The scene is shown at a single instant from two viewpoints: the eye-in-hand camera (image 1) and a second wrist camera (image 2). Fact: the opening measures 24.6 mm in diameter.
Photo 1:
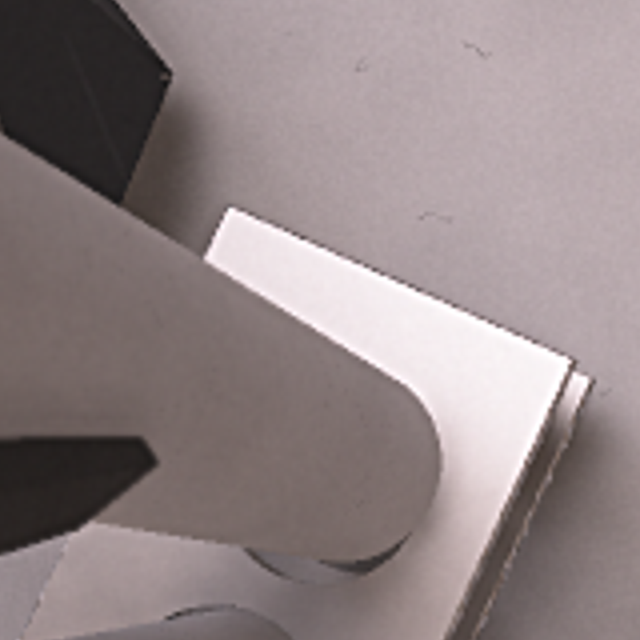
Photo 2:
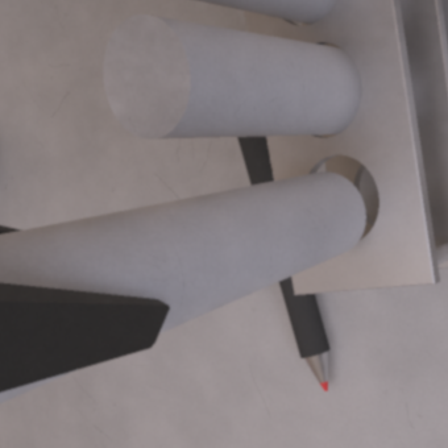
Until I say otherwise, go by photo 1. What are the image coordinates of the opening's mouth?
[322, 480]
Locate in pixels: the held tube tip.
[346, 464]
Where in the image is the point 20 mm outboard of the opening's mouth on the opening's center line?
[278, 476]
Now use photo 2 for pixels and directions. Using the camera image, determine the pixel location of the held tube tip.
[329, 213]
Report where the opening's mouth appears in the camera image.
[340, 200]
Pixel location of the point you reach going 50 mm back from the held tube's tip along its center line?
[220, 247]
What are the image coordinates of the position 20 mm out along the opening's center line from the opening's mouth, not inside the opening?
[298, 207]
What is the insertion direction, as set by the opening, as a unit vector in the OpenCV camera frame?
[0.47, -0.22, 0.86]
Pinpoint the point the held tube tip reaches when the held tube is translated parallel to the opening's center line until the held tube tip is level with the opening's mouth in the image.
[334, 212]
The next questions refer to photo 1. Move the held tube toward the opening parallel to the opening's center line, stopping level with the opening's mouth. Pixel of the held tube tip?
[351, 464]
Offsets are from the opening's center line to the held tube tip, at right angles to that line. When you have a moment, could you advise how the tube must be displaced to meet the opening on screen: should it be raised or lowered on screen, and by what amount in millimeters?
Lowered, 2 mm
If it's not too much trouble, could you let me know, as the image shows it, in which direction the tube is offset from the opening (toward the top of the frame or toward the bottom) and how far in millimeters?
Toward the top of the frame, 2 mm
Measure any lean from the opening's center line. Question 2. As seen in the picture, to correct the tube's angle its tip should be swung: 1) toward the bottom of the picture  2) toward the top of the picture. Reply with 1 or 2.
2
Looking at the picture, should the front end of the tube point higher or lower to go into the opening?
higher
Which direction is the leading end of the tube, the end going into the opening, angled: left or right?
right
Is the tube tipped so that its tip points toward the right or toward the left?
Its tip points toward the right.
